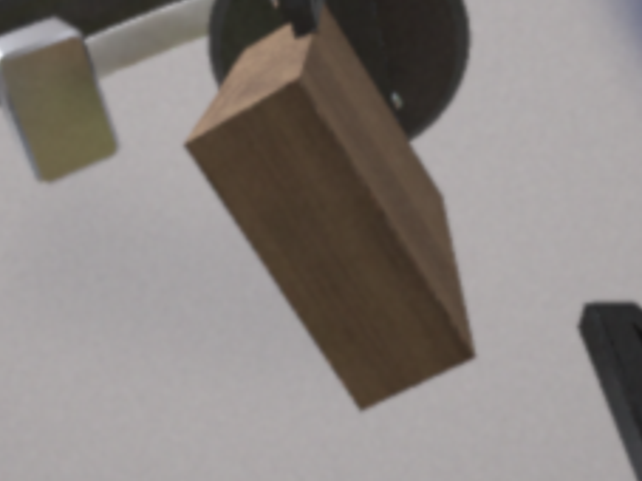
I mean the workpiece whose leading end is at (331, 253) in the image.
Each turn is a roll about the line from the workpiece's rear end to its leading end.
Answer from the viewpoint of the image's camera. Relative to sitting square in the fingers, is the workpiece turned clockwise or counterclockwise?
Counterclockwise
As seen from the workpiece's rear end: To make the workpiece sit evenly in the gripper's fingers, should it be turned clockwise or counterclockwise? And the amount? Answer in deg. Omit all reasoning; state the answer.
20° counterclockwise
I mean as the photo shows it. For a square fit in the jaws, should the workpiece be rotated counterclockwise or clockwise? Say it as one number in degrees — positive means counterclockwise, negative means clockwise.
-20
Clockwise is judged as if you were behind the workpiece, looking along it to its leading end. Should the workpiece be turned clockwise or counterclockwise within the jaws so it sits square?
Counterclockwise
